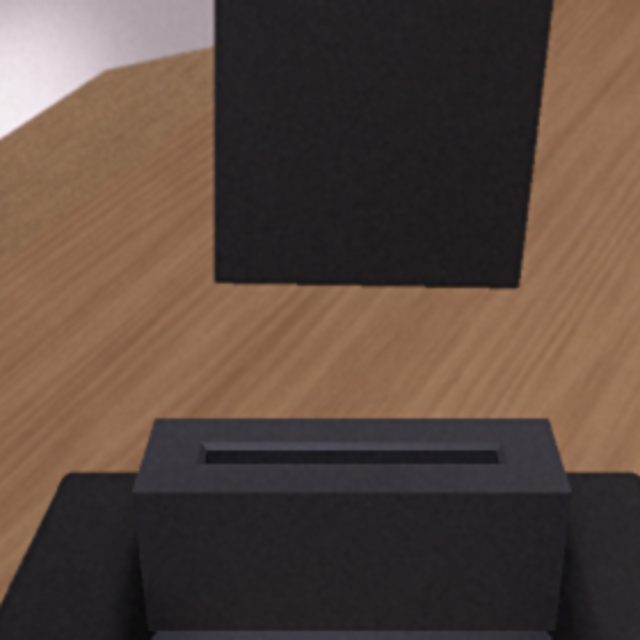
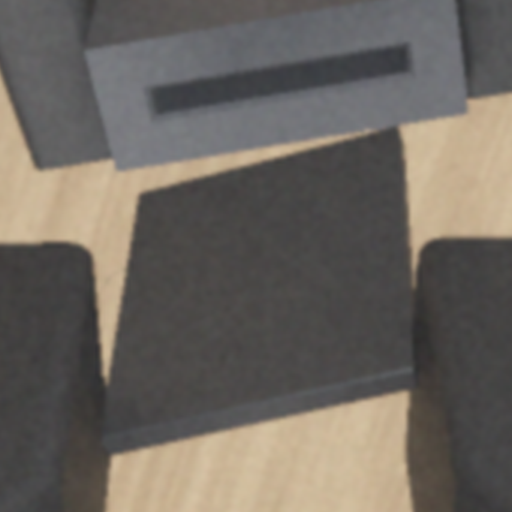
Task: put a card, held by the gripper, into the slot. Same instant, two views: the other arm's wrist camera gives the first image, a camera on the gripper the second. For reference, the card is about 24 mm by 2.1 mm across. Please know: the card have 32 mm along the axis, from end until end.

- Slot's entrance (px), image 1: [351, 453]
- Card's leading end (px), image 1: [367, 283]
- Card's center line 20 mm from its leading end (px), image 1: [384, 2]
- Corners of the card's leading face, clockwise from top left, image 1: [213, 277], [512, 283], [519, 289], [214, 284]
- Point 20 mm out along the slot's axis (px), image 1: [351, 216]
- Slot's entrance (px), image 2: [279, 82]
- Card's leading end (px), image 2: [269, 167]
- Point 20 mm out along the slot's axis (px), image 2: [280, 179]
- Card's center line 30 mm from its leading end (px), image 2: [257, 396]
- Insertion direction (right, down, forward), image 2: [-0.01, -0.55, 0.84]
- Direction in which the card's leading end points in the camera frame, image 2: [0.02, -0.64, 0.77]
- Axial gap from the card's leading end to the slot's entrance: 14.2 mm
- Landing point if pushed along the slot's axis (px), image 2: [269, 100]
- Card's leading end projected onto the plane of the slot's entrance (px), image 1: [366, 444]
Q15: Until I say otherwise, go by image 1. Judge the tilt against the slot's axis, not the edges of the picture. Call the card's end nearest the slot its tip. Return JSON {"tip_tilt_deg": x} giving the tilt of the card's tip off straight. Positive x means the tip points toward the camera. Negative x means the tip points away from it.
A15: {"tip_tilt_deg": 6.4}
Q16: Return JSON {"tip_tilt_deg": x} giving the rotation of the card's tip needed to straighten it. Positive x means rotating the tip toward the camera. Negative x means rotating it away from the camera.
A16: {"tip_tilt_deg": -6.4}
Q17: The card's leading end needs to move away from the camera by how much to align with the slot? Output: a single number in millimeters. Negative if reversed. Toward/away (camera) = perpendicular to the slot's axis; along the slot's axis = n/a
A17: -1.6
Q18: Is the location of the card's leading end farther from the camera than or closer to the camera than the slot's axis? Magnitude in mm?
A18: Farther, 1.6 mm
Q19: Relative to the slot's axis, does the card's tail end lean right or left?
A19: Right
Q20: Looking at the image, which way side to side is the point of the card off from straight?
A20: Left
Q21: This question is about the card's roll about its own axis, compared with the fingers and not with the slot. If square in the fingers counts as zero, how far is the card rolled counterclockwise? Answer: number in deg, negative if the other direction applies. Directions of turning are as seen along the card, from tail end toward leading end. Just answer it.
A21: 18.0
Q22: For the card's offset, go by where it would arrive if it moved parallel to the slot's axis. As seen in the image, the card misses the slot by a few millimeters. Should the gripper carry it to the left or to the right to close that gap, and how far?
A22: To the left, 1.2 mm
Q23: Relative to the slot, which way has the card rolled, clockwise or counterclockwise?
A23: Counterclockwise
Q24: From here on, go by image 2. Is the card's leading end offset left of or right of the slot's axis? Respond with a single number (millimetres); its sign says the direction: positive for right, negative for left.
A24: -1.0
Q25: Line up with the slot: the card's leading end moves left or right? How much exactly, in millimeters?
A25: Right, 1.0 mm
